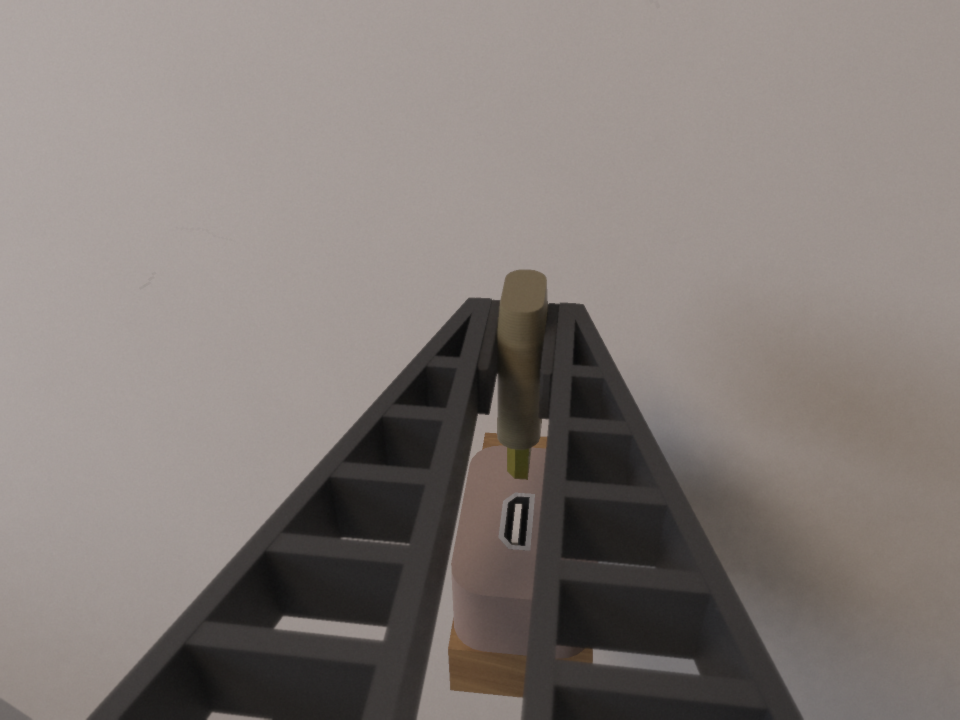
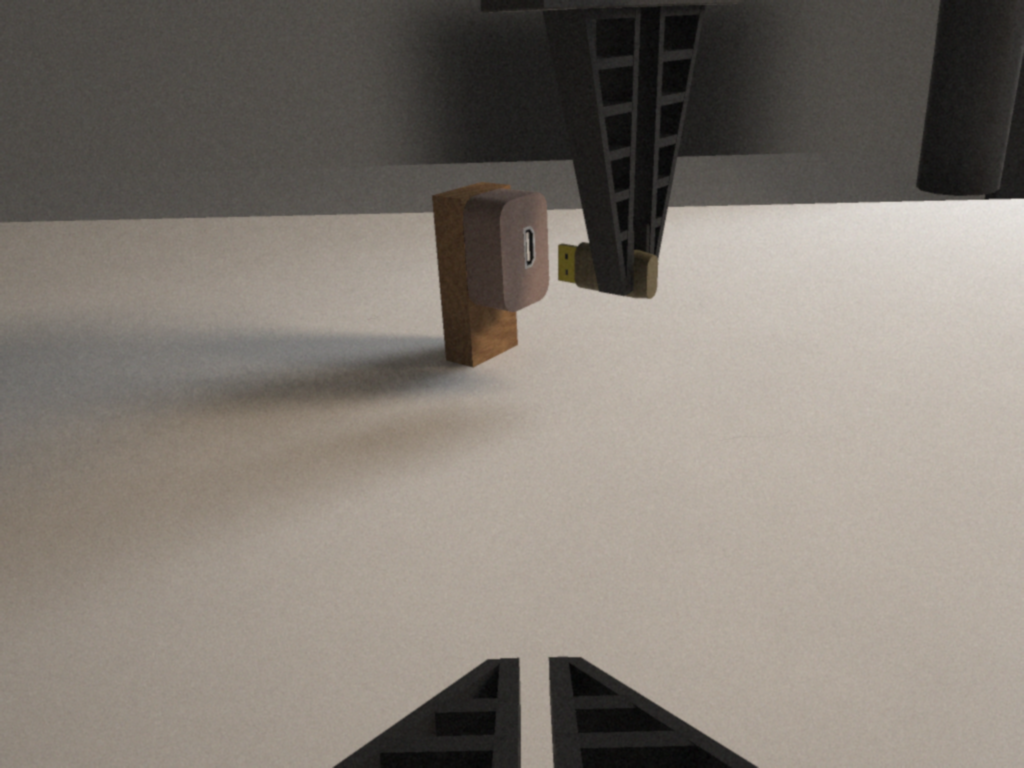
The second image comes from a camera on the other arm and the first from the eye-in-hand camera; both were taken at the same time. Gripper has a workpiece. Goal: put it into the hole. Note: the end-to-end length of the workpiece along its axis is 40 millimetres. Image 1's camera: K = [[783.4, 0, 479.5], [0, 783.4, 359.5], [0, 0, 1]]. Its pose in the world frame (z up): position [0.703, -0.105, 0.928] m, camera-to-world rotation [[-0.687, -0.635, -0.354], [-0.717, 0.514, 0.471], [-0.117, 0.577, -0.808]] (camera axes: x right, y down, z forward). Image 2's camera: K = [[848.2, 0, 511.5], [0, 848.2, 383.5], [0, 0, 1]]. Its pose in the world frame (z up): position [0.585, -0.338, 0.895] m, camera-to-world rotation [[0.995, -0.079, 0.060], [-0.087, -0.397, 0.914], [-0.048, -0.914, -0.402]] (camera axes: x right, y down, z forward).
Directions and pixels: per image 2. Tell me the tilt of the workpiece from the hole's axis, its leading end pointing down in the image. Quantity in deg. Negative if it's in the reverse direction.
-1

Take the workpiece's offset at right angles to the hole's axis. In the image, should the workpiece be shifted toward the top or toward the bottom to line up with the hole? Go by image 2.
Toward the top

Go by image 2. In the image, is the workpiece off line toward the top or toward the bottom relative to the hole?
Toward the bottom

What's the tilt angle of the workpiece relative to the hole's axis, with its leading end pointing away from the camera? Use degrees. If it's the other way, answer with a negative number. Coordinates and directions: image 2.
0

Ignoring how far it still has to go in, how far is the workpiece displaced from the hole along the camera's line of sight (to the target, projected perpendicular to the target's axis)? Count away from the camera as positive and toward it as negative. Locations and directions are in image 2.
+1 mm

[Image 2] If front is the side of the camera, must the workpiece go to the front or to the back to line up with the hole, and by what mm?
To the front, 1 mm.
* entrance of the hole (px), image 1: (516, 520)
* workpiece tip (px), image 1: (519, 456)
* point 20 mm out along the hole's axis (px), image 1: (518, 451)
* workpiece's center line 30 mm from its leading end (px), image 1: (522, 336)
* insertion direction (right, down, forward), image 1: [0.01, 0.81, 0.58]
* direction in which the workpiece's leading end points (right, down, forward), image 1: [0.01, 0.82, 0.57]
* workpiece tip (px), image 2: (560, 261)
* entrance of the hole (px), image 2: (529, 246)
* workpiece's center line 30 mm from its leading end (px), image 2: (628, 273)
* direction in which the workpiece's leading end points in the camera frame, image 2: [-0.79, -0.22, 0.58]
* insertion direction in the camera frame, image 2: [-0.79, -0.21, 0.58]
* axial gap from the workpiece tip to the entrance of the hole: 15 mm
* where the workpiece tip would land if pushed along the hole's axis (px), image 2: (529, 256)
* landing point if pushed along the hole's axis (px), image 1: (518, 507)
